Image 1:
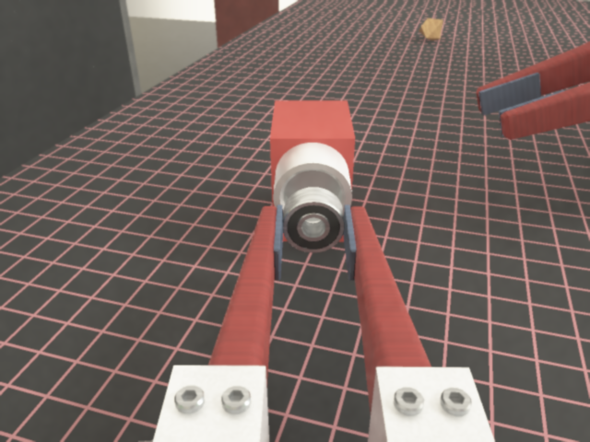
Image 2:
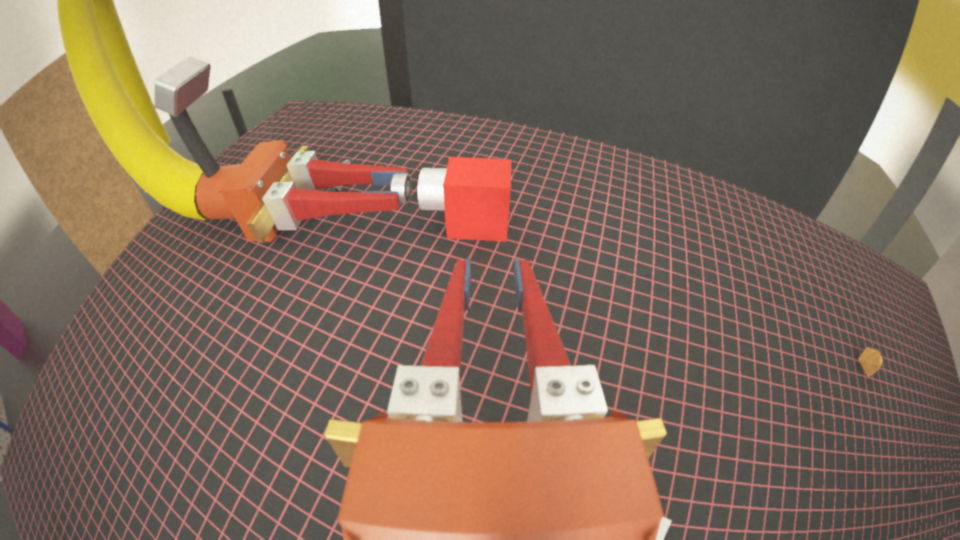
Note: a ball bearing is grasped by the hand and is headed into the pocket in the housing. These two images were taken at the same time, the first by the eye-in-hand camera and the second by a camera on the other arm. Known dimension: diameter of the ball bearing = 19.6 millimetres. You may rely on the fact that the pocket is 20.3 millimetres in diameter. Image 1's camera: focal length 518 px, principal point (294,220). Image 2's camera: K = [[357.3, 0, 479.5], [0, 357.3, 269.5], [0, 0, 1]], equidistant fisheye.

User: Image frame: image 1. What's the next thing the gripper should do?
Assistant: It's lined up and straight, so slide it straight in.

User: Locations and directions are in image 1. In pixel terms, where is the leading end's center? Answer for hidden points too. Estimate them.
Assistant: (313,213)

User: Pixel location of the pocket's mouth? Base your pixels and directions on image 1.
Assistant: (312,198)

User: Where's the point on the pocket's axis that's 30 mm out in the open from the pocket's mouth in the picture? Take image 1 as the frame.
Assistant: (314,249)

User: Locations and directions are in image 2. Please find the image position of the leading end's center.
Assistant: (407,188)

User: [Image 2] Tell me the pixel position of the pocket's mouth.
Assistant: (422,188)

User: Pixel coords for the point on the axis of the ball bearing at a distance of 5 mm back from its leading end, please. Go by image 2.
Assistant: (400,188)

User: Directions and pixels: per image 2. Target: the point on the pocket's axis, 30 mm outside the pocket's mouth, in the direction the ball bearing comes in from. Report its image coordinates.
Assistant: (379,188)

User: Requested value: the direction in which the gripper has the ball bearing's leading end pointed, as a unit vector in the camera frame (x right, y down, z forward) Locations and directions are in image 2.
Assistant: [1.00, 0.06, -0.05]

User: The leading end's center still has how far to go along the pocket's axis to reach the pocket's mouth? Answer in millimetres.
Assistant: 10.0 mm

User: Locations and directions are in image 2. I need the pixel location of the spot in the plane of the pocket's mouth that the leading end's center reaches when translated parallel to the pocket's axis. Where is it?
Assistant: (422,188)

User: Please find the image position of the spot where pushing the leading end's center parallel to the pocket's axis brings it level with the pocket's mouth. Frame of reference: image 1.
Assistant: (312,198)
